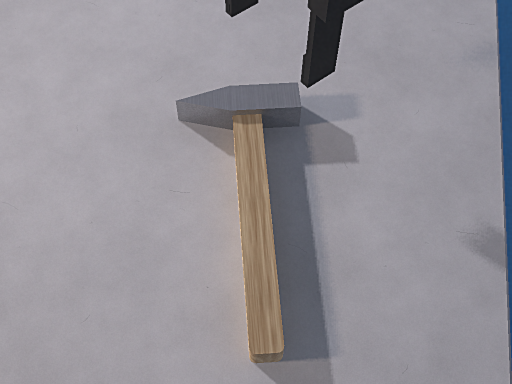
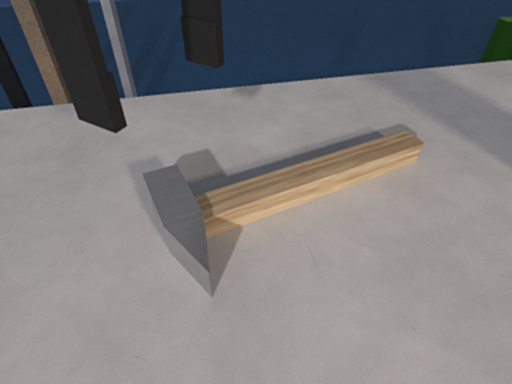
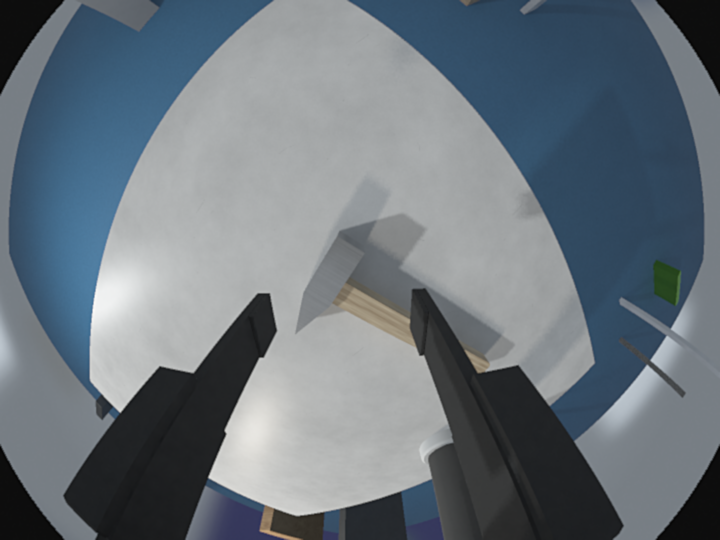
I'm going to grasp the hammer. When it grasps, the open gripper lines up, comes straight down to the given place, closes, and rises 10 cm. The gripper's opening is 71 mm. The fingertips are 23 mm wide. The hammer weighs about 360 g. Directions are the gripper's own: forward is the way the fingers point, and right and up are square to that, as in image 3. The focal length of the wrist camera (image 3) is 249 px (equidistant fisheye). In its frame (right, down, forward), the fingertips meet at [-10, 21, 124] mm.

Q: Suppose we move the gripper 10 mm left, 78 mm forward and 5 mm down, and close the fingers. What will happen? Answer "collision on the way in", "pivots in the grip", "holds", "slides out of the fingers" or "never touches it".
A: holds

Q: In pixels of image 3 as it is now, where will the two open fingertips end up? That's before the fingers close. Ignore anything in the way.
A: [292, 273] and [378, 270]
